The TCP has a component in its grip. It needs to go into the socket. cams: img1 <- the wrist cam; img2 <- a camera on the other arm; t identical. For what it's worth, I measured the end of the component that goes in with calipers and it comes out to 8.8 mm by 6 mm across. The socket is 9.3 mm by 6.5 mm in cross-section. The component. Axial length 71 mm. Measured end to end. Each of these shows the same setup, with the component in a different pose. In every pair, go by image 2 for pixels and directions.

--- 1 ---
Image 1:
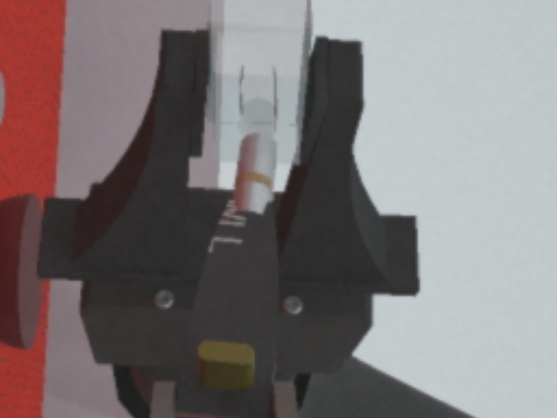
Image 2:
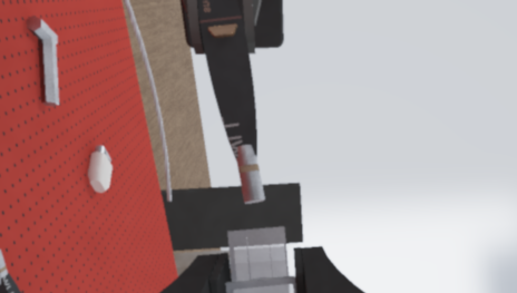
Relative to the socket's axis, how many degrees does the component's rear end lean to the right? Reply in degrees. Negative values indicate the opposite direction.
-5
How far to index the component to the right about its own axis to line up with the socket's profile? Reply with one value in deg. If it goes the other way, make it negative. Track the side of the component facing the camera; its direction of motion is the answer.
-1
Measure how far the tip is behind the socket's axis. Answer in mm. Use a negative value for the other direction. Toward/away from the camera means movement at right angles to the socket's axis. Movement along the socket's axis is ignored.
1.7
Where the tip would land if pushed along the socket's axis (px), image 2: (258, 236)

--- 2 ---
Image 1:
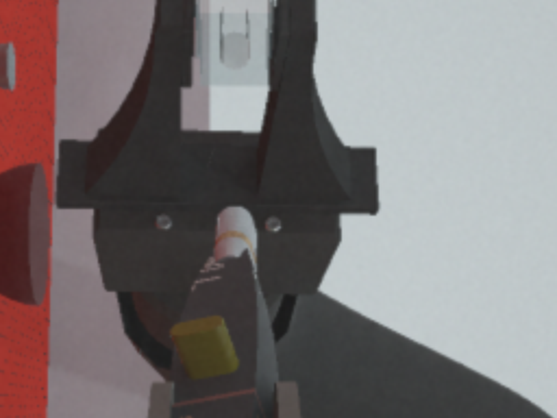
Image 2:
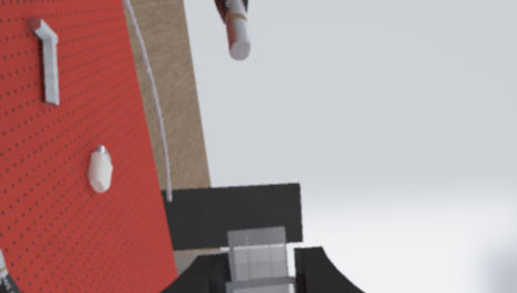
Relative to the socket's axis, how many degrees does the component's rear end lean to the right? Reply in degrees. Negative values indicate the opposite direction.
-2
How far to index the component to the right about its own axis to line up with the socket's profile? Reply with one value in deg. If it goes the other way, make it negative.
-16
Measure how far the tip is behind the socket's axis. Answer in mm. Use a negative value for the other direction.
-0.2
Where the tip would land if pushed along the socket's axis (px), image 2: (257, 235)
